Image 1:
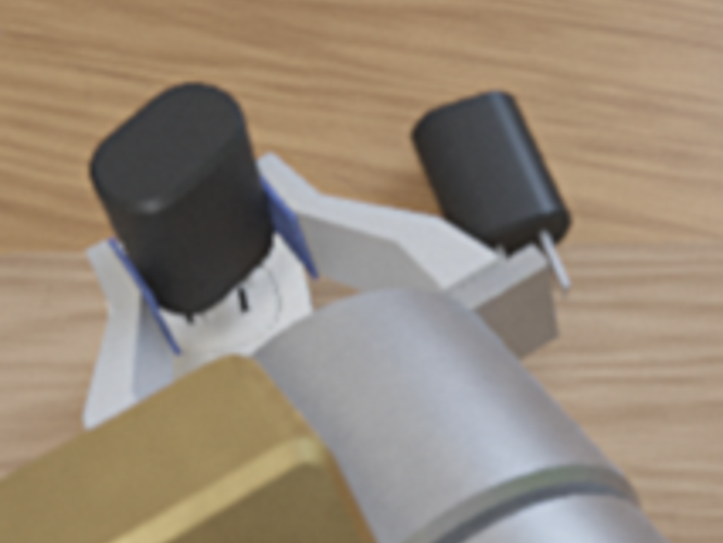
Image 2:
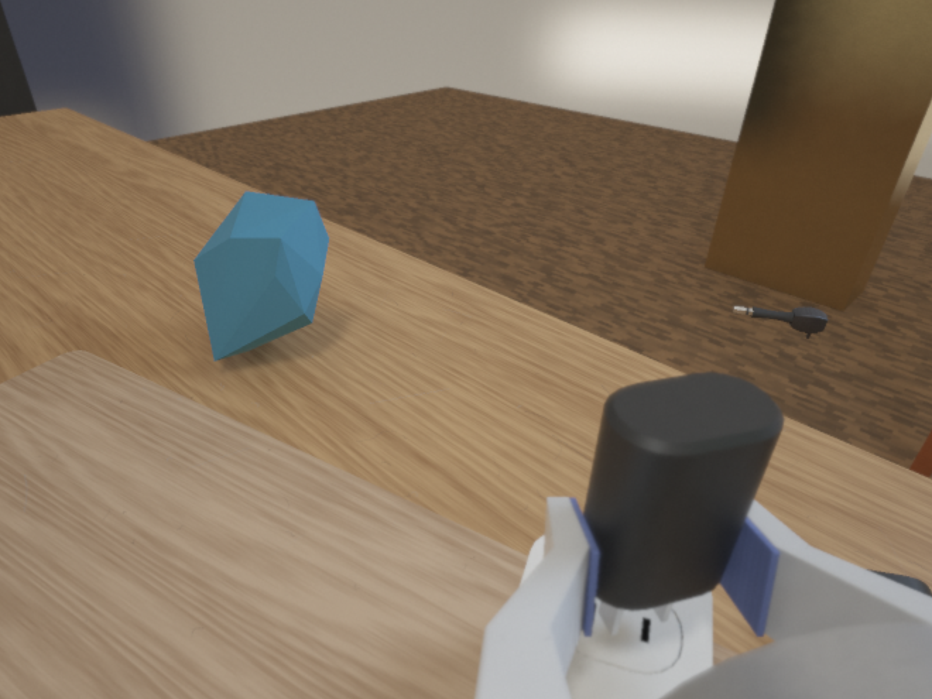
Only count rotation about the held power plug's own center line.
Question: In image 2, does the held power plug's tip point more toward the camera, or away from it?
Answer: Away

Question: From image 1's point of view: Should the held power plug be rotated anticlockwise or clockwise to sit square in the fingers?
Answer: Clockwise

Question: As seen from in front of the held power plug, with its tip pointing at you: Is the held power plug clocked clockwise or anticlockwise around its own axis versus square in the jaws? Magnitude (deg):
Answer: Clockwise, 15 degrees
